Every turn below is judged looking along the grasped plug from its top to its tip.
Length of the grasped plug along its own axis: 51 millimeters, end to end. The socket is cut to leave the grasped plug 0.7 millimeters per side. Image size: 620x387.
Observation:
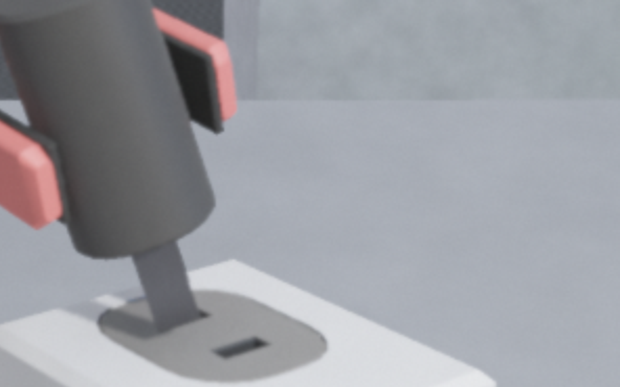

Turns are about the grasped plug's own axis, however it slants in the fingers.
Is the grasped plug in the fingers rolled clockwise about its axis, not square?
yes
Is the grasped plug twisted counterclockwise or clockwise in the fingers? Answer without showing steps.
clockwise
